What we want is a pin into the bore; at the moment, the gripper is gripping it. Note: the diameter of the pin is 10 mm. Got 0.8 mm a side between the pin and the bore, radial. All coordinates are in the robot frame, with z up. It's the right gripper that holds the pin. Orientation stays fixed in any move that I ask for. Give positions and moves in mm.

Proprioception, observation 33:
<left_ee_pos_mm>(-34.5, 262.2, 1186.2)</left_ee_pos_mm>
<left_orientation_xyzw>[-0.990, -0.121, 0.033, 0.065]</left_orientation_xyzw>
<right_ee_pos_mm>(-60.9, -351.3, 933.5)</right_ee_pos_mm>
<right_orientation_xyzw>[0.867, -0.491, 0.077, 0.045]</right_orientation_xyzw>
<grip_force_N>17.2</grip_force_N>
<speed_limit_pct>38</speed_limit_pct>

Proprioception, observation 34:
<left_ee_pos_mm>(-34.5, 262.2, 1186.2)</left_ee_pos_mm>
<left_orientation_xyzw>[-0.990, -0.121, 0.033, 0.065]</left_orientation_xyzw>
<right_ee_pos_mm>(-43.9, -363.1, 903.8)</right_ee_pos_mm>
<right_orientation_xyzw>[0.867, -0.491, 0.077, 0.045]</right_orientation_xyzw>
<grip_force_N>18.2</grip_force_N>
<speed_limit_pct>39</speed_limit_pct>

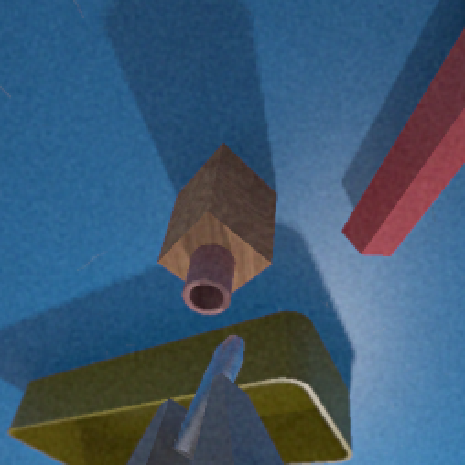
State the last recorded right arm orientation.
[0.867, -0.491, 0.077, 0.045]
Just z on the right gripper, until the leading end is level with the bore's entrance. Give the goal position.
(-43.9, -363.1, 897.3)
